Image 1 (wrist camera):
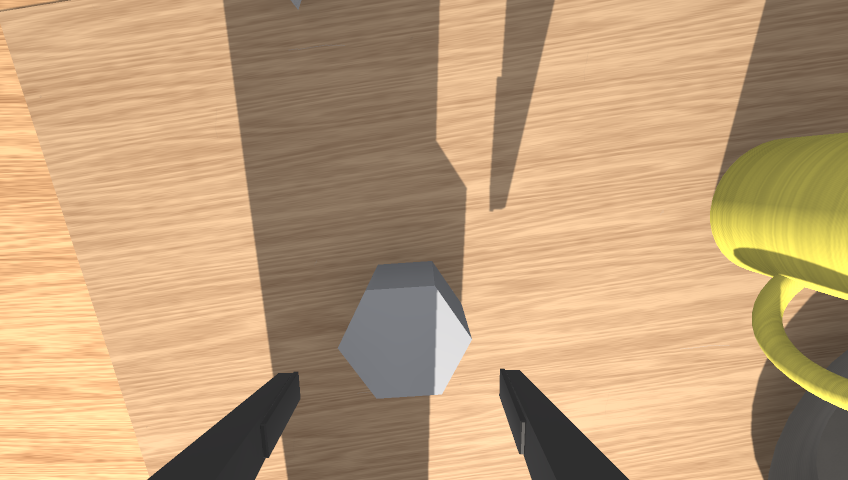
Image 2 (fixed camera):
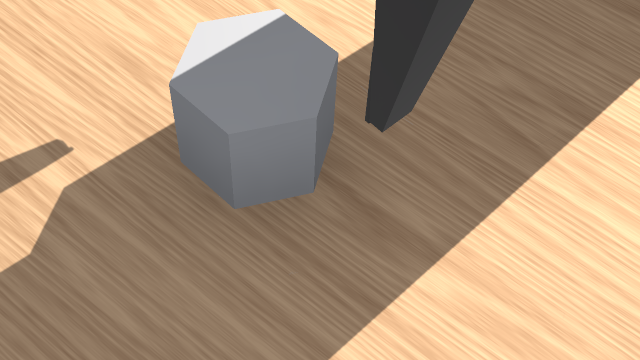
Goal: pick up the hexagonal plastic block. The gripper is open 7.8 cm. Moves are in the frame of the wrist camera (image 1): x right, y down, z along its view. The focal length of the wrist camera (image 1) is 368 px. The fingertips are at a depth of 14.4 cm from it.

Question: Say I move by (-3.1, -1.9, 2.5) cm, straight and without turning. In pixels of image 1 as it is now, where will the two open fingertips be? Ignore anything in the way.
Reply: (249, 322) and (420, 320)

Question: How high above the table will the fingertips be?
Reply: 1.9 cm

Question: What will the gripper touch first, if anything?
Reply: The hexagonal plastic block
